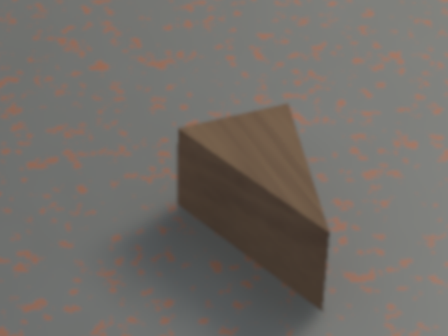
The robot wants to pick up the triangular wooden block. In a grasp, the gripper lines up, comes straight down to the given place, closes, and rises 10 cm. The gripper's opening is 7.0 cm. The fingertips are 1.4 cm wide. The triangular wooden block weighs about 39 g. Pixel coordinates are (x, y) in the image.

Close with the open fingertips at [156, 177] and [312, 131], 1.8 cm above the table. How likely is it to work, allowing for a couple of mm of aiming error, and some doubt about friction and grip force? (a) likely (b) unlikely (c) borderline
a
